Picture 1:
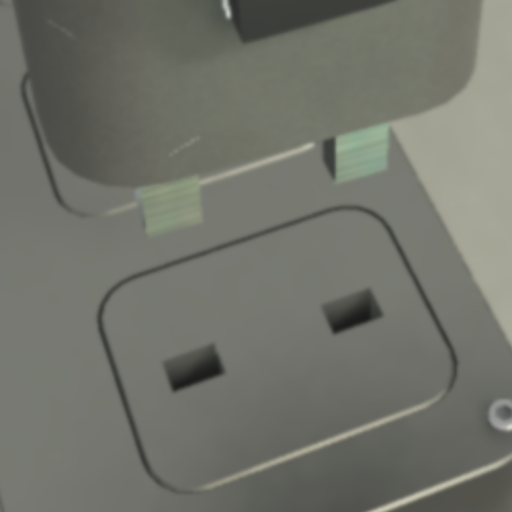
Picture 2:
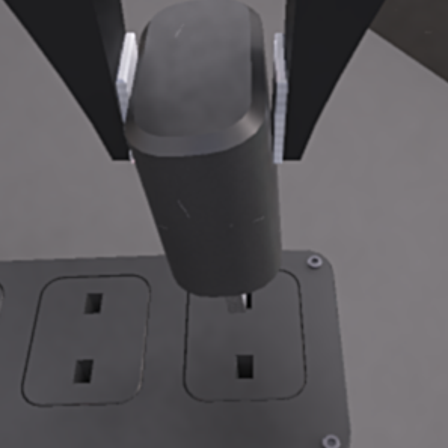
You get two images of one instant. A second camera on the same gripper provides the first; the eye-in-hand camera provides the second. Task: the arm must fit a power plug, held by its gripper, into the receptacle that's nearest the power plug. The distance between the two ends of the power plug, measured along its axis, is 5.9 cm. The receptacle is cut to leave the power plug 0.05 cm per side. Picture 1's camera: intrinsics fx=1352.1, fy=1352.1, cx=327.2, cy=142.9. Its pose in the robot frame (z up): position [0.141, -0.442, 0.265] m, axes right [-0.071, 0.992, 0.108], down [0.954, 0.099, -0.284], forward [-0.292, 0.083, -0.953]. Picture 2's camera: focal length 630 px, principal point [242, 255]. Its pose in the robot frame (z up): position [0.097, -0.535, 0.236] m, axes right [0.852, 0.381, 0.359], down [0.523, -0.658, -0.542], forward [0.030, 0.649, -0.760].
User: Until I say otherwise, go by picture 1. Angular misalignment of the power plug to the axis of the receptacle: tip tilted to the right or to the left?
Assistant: left
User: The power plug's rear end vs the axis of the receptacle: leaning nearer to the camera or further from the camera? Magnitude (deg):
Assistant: further, 4.9°
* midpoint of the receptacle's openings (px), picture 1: [273, 338]
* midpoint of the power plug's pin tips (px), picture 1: [264, 193]
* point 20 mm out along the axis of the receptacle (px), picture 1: [261, 252]
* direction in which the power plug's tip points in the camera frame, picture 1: [0.00, 0.70, 0.72]
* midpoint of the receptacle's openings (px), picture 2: [244, 331]
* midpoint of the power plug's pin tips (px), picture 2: [237, 266]
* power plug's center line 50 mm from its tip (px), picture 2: [203, 99]
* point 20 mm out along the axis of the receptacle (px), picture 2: [240, 294]
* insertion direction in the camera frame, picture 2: [0.05, 0.58, 0.82]
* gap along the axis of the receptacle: 31.0 mm
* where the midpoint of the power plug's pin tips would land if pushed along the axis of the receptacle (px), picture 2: [243, 327]
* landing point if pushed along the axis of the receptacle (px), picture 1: [282, 335]
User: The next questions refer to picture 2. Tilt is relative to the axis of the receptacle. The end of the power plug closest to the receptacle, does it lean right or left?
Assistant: It leans right.
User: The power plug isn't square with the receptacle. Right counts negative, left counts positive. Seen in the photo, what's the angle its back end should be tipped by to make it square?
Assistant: -3.6°
